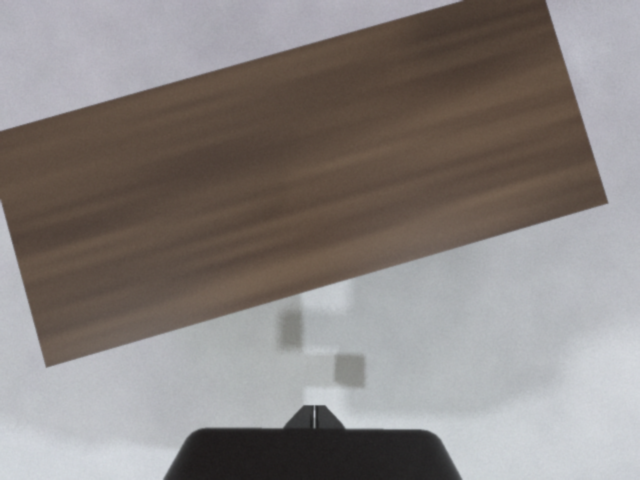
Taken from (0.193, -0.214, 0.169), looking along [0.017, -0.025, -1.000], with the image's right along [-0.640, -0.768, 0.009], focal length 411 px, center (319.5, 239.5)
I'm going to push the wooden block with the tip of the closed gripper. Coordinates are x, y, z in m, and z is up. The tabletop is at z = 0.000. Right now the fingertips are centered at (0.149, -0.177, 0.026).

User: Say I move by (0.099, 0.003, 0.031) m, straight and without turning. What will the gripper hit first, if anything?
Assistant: The wooden block
